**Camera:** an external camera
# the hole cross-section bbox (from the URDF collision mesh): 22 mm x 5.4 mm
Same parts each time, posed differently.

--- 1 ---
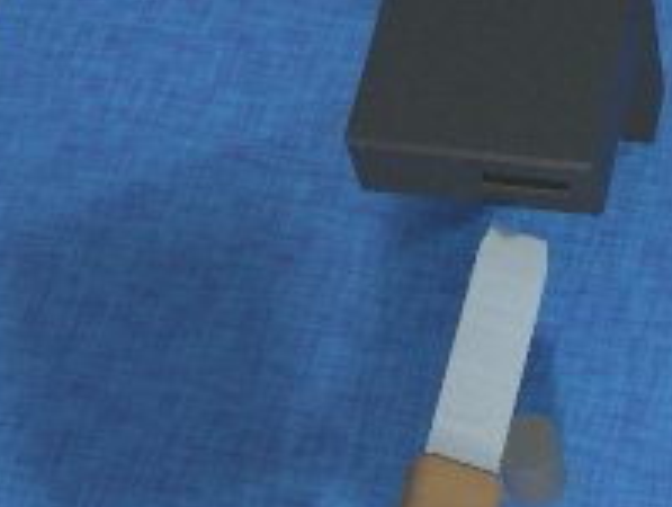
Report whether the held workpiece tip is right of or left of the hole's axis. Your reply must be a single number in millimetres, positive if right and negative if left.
+2
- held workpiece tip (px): (519, 233)
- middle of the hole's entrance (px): (524, 184)
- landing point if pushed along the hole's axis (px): (528, 196)
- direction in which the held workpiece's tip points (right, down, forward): [0.15, -0.84, 0.53]

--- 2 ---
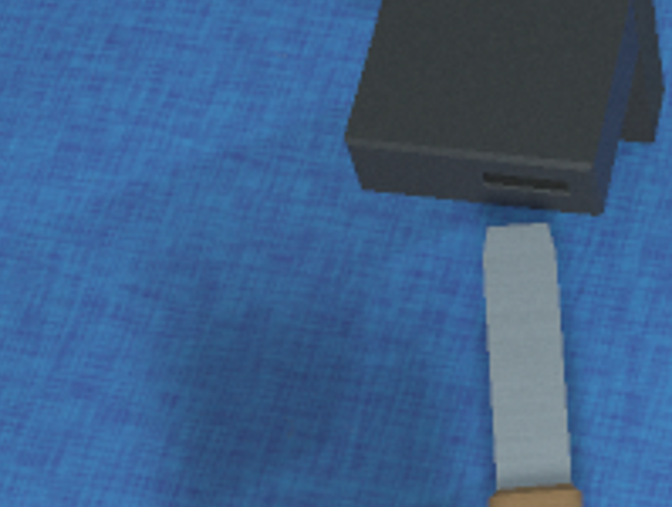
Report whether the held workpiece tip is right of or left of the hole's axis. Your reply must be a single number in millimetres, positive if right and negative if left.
+1
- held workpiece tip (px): (517, 225)
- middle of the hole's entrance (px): (524, 184)
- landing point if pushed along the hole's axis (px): (526, 188)
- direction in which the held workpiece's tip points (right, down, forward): [-0.10, -0.96, 0.28]
